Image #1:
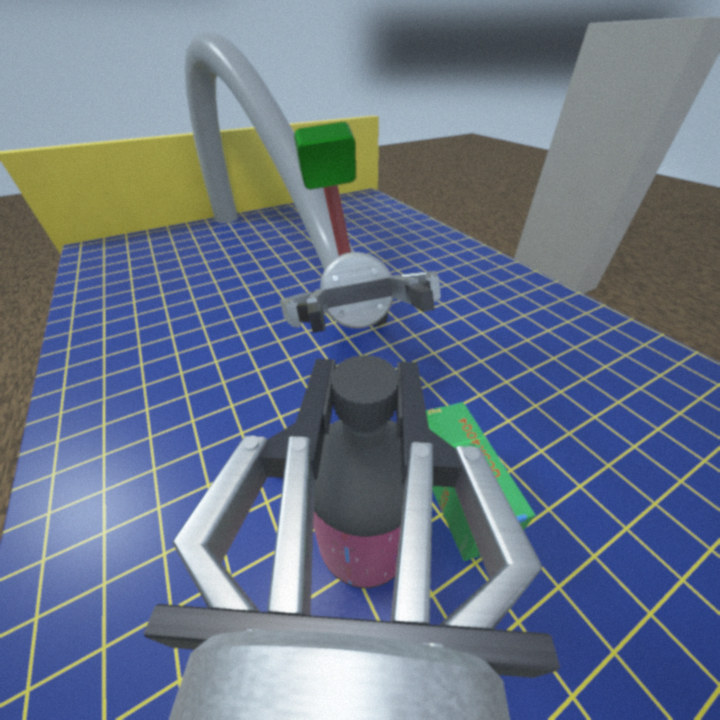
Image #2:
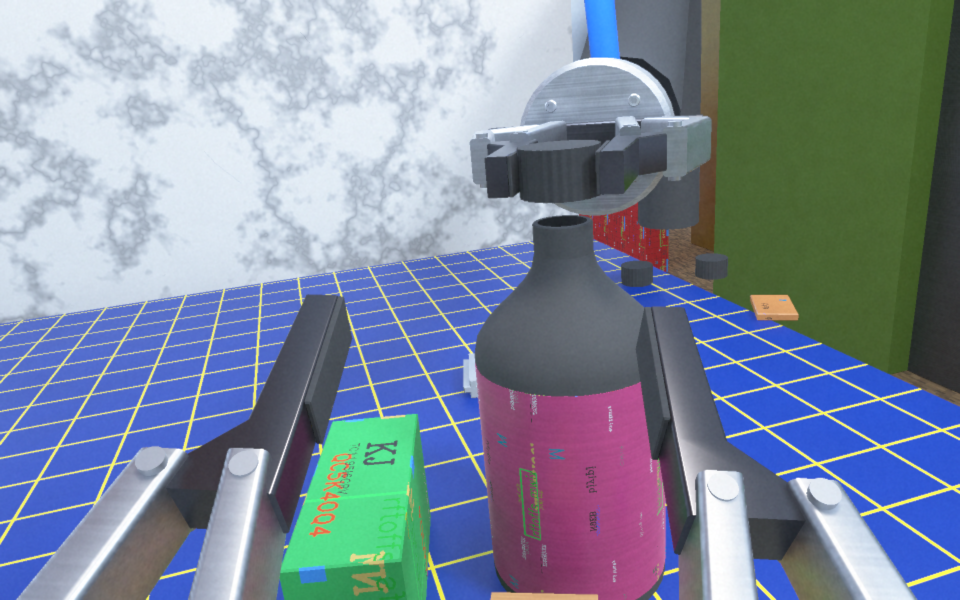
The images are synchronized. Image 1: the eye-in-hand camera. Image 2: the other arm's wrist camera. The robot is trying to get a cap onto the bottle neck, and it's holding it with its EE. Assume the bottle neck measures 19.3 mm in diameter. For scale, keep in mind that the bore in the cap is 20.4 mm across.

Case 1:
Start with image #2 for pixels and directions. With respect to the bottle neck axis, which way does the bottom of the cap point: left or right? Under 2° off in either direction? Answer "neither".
neither
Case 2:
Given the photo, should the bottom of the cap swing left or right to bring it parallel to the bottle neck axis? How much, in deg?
0°
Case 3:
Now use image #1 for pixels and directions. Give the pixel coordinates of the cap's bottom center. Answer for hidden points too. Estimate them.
(364, 403)
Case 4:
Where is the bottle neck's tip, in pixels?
(364, 416)
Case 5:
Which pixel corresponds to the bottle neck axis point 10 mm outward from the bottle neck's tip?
(364, 401)
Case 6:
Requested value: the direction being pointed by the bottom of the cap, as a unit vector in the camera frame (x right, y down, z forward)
[0.01, 0.74, 0.68]
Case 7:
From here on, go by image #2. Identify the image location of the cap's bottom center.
(560, 195)
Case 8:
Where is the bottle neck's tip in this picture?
(562, 221)
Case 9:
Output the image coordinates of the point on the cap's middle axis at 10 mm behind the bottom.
(559, 163)
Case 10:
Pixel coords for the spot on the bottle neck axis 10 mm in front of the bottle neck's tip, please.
(560, 189)
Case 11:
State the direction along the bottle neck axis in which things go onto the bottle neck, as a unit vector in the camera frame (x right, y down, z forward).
[0.08, 0.94, 0.32]
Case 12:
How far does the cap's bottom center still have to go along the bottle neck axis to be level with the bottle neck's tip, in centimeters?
0.84 cm
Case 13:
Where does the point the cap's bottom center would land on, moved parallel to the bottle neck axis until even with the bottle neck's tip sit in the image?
(561, 221)
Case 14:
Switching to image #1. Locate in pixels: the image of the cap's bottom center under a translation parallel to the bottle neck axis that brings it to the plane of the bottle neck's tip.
(364, 416)
